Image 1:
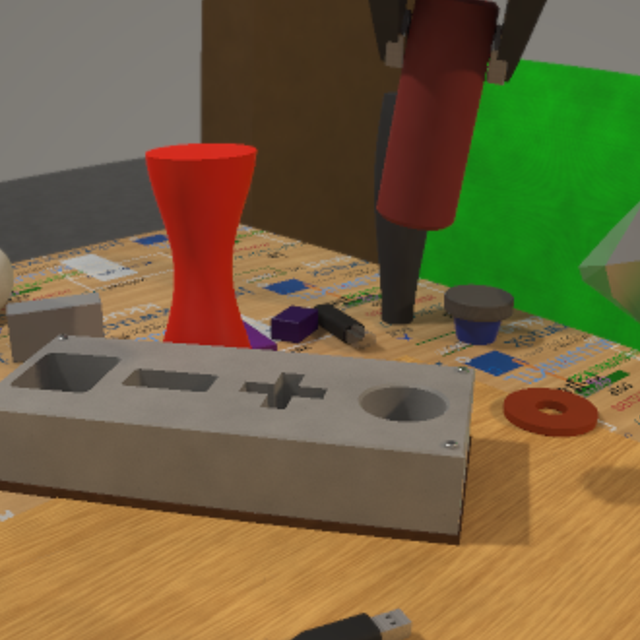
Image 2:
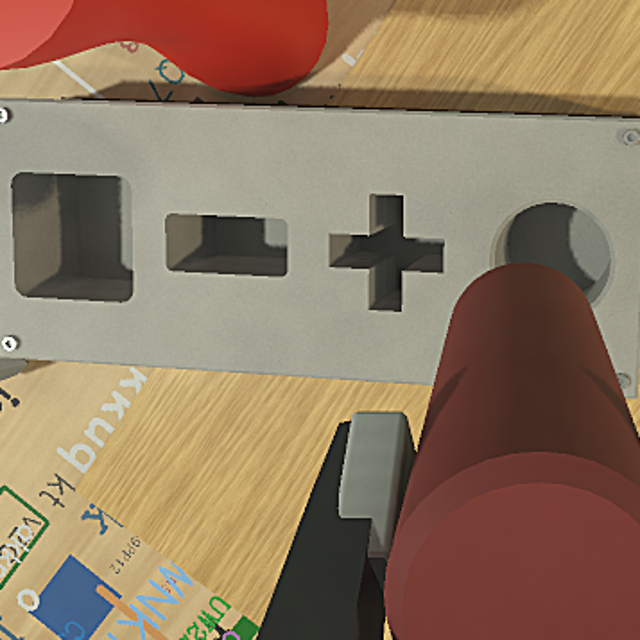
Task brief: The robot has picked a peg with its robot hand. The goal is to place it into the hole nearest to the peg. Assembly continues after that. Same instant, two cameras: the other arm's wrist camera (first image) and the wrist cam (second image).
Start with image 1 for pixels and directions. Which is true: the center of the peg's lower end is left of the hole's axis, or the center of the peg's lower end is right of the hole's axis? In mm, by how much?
0.0 mm

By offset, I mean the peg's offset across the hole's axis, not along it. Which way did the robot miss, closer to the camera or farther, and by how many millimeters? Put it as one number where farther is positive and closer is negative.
-1.0 mm

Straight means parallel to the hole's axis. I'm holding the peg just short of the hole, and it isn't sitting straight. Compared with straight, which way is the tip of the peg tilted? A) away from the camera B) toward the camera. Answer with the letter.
A

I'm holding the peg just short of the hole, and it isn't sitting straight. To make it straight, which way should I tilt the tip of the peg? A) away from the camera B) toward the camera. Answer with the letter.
B

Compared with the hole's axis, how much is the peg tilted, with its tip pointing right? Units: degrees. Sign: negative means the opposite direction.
-7.3
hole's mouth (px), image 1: [404, 401]
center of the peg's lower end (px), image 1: [414, 219]
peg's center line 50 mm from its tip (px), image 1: [440, 86]
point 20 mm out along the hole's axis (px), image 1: [406, 354]
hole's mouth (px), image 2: [551, 261]
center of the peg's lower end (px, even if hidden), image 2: [522, 331]
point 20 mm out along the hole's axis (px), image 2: [546, 274]
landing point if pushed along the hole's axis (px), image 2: [552, 265]
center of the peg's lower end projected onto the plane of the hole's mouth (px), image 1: [403, 402]

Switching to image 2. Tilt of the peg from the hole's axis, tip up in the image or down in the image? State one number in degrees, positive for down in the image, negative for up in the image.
-2.7
